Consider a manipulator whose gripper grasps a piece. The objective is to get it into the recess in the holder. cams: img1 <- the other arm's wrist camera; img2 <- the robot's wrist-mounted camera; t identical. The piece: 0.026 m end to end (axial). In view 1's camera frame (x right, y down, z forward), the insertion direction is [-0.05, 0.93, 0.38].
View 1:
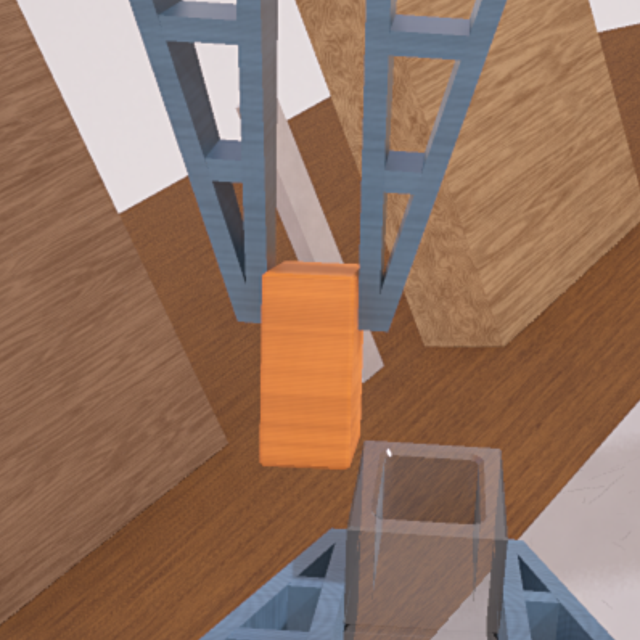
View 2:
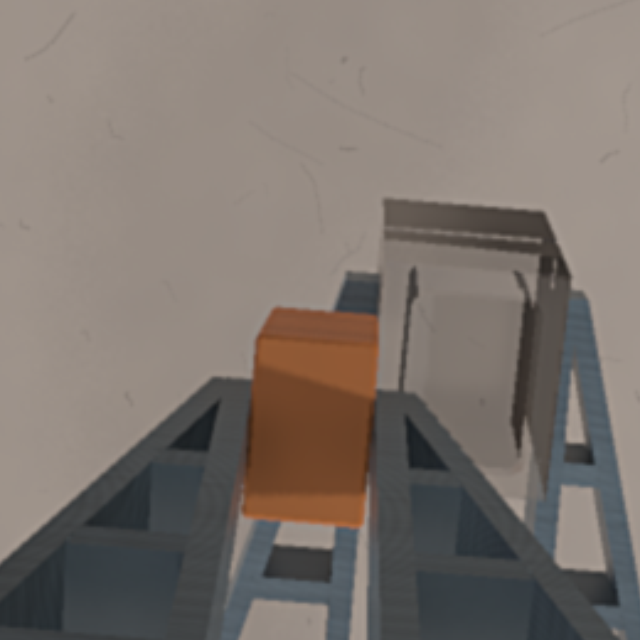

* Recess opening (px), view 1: (430, 484)
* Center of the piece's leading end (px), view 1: (312, 451)
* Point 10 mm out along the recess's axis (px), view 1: (434, 422)
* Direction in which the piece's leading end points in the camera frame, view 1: [-0.04, 0.98, 0.20]
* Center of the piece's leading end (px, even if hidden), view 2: (318, 390)
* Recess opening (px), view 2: (466, 384)
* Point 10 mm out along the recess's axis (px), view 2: (471, 414)
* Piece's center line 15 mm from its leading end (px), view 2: (313, 412)
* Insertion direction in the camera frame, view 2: [0.02, -0.23, 0.97]
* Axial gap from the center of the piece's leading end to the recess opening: 5 mm
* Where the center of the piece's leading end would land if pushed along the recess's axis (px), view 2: (319, 377)
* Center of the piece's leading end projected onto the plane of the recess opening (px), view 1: (311, 479)

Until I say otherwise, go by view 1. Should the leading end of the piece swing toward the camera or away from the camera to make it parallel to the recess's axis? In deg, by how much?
10.8° away

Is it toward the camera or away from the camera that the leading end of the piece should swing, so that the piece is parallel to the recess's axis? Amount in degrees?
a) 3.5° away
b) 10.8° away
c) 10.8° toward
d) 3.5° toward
b
